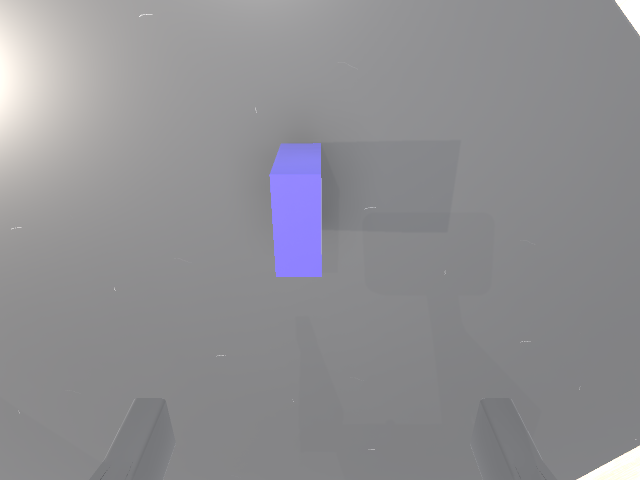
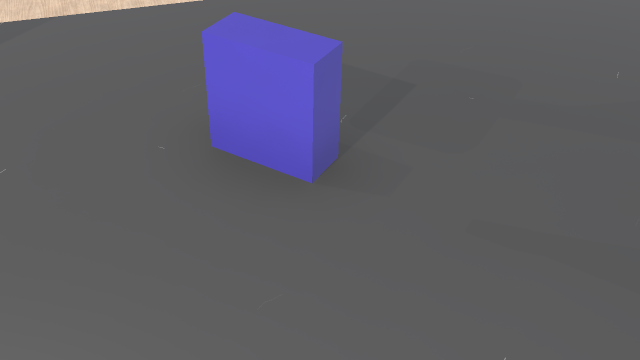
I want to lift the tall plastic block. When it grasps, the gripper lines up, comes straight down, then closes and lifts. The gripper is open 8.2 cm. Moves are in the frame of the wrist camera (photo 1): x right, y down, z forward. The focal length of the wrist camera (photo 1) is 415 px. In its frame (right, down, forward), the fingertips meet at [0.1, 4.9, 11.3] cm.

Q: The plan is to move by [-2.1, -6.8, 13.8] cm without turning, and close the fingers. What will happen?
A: It's held firmly, and lifts cleanly.
